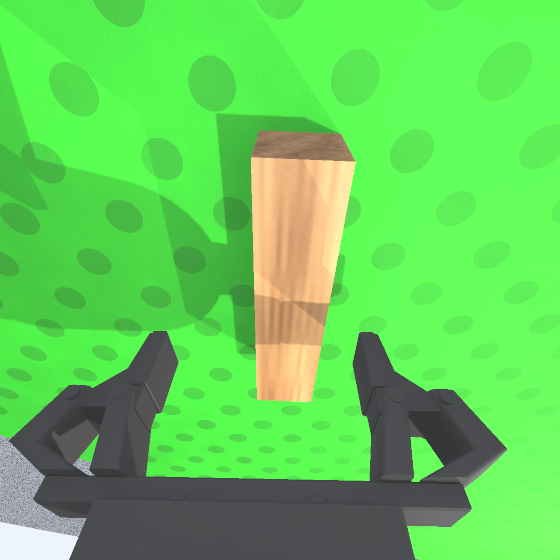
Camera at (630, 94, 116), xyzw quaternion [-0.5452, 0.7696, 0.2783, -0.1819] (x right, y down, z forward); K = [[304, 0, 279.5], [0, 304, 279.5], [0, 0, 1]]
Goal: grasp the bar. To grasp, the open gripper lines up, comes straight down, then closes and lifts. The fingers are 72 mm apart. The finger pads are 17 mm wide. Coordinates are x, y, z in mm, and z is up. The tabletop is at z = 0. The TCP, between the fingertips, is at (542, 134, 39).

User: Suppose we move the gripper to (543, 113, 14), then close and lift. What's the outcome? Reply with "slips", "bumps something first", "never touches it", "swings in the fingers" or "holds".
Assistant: holds
